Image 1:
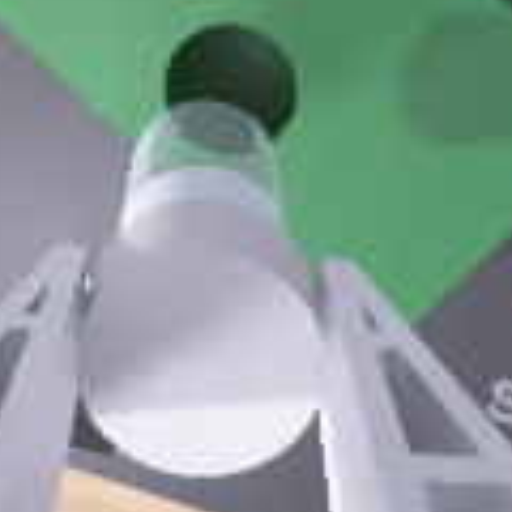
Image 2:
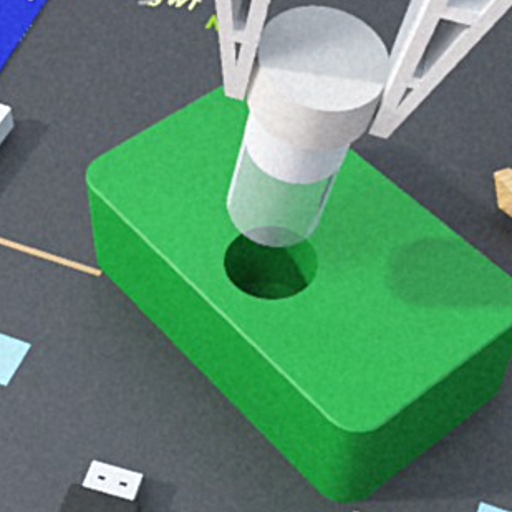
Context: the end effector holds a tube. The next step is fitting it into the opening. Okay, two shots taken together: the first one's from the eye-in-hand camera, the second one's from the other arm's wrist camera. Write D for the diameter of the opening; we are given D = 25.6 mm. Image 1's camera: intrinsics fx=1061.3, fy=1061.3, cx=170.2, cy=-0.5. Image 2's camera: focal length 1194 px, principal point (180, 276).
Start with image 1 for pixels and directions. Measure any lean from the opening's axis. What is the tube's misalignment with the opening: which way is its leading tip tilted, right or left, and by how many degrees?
Left, 9 degrees
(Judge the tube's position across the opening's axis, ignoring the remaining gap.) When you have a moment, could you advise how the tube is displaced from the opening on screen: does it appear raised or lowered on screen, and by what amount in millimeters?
Lowered, 7 mm
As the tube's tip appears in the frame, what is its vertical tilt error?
Tip tilted up
